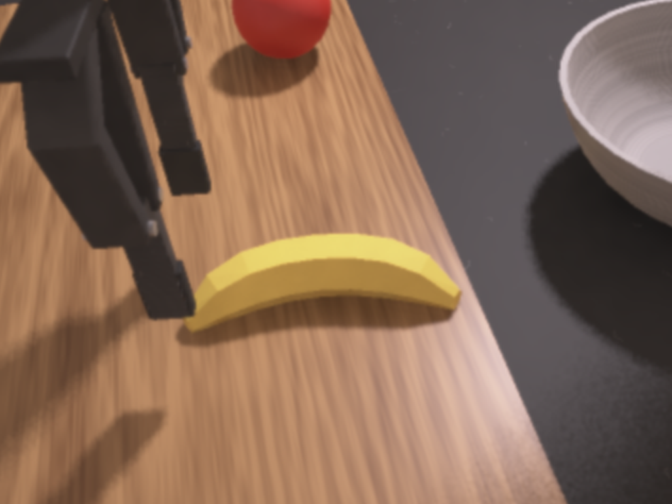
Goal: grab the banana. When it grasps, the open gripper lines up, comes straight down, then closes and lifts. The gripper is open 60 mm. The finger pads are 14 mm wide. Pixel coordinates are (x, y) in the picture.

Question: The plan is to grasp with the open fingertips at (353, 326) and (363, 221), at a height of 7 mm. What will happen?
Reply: It's held firmly, and lifts cleanly.
